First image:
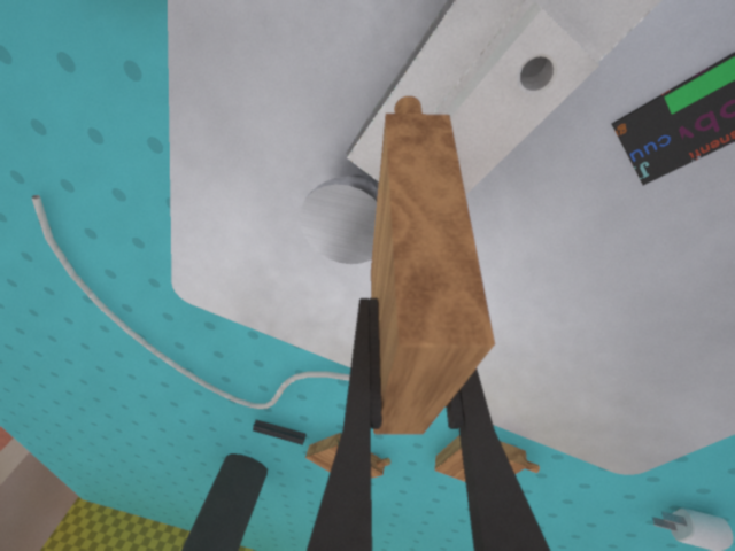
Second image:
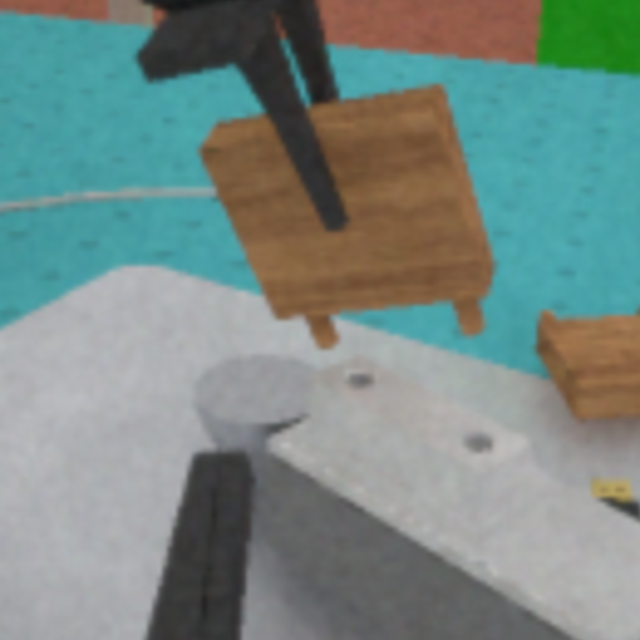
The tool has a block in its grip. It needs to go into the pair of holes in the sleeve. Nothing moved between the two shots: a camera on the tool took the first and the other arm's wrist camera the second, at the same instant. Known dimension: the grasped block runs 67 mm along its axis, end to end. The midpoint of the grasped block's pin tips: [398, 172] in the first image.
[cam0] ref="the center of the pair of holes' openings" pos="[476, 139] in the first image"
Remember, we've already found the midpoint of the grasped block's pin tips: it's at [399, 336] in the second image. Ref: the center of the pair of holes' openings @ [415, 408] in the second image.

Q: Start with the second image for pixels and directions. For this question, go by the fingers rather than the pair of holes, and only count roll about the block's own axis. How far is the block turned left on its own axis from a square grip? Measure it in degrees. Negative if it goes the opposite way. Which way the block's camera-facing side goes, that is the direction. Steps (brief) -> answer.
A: Across its leading end, its midline runs from [318, 344] to [486, 328]
Square in the fingers, that would run from [317, 346] to [486, 326]
So it's rolled about 2° left
Final answer: 2

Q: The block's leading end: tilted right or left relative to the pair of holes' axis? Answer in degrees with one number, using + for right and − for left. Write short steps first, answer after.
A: Leading end at [399, 336]
50 mm back along its center line: [340, 178]
If it were straight, that would be at [407, 156]
The difference has a component of 64.6 px left
At about 4.14 px/mm, that's 64.6 / 4.14 = 15.6 mm
Its rear end leans asin(15.6 / 50) = 18° that way, so its leading end points right
Final answer: 18

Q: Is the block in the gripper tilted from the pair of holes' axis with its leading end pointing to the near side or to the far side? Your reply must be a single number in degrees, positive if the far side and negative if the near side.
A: 10

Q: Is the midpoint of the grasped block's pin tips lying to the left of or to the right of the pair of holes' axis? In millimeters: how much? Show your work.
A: Leading end at [399, 336], pair of holes at [415, 408]
Gap along the axis ≈ 9.1 mm
Pushed straight in, it lands at [398, 366]
Its miss has a component of 18.6 px left
Scale that way ≈ 3.78 px/mm
Offset = 18.6 / 3.78 = 4.9 mm
Final answer: left, 4.9 mm

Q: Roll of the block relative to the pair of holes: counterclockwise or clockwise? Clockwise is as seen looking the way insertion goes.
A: counterclockwise

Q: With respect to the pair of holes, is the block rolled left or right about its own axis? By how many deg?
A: right, 30°

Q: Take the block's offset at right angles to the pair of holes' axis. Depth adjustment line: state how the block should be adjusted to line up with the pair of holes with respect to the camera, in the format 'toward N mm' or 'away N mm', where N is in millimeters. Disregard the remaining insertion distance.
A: toward 21.5 mm

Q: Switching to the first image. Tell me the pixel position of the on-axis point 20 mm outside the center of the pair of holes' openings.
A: [476, 169]

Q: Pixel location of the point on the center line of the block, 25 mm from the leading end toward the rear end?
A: [403, 240]

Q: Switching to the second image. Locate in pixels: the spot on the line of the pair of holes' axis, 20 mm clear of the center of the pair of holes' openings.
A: [419, 340]

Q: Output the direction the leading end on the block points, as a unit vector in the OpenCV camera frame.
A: [0.27, 0.71, 0.64]

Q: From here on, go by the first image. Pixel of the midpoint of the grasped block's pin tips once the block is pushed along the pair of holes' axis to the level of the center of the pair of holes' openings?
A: [402, 159]

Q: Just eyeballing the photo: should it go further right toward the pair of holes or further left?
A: It should go further right.

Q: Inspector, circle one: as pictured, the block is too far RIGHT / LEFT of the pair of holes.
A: Left
